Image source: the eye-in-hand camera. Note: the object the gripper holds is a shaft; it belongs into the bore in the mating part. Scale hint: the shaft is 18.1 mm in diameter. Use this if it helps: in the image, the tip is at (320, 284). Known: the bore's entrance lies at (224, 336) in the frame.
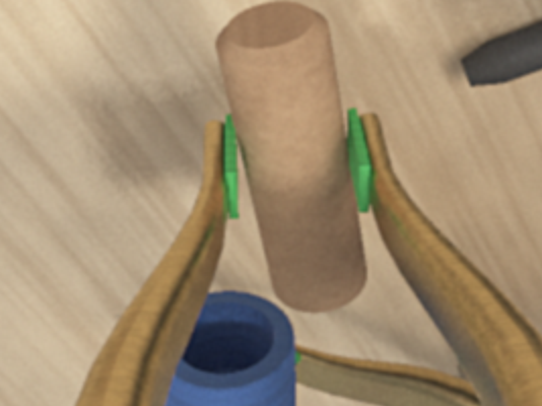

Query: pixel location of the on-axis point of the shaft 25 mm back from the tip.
(300, 182)

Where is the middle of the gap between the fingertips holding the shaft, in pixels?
(291, 132)

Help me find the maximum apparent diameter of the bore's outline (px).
101

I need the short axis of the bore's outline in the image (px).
71

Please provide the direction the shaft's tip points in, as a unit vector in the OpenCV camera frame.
[0.18, 0.81, 0.56]

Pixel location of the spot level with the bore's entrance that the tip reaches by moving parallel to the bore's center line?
(321, 328)

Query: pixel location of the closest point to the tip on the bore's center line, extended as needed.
(220, 292)

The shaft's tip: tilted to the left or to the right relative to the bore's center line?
right

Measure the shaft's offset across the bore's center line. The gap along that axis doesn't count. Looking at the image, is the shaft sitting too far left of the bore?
No

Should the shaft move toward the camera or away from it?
toward

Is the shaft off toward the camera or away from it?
away

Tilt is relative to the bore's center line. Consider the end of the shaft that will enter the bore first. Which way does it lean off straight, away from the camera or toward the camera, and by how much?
Away from the camera, 4.0°
